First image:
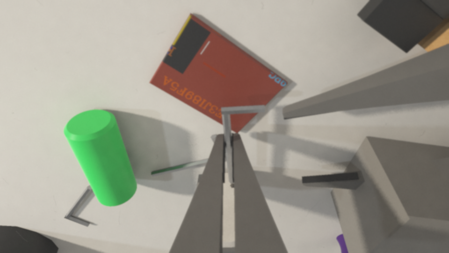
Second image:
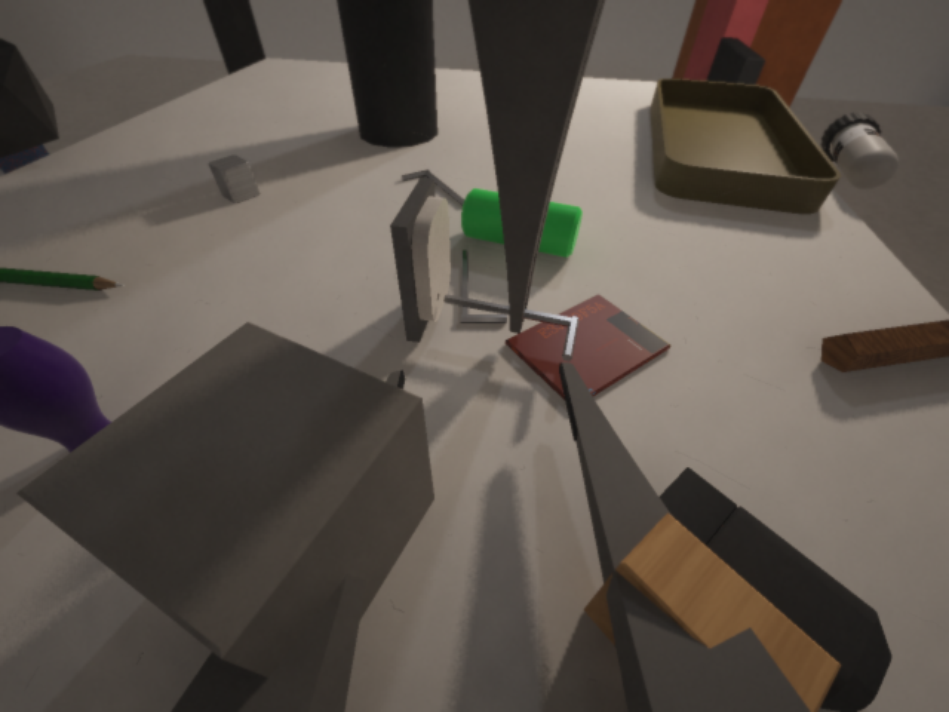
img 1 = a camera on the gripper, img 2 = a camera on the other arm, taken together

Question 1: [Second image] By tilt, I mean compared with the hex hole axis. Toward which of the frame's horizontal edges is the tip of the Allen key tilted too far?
Toward the top edge
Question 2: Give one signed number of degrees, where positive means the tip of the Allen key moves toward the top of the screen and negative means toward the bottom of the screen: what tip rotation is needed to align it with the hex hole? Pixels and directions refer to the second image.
-3.5
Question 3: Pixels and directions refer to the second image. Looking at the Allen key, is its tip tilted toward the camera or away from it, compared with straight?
away
